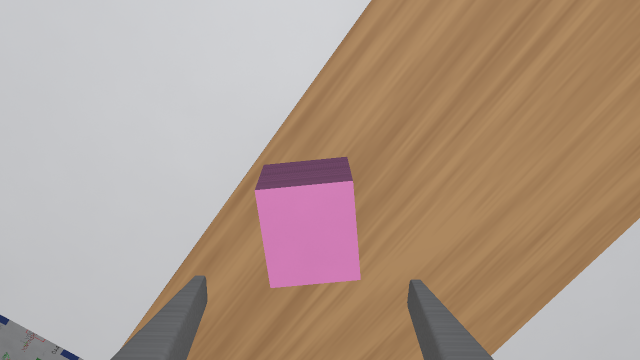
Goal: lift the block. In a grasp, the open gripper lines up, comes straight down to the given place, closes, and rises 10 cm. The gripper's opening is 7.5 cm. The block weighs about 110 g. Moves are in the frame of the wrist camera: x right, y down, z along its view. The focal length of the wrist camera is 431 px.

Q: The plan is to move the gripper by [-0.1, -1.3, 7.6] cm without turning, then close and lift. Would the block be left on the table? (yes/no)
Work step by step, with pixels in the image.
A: Open fingertips: [241, 229] and [377, 232]
Their height above the table: 3.4 cm
Way in: clear.
The fingers overlap it by 0.8 cm from their tips.
Width at the pads: 5.1 cm
Once gripped, the pads press on it about 5° from head-on.
Weight: about 110 g
Center of mass: [310, 220], 0.1 cm horizontally from the middle of where it's gripped
The pads can hold that.
Answer: no
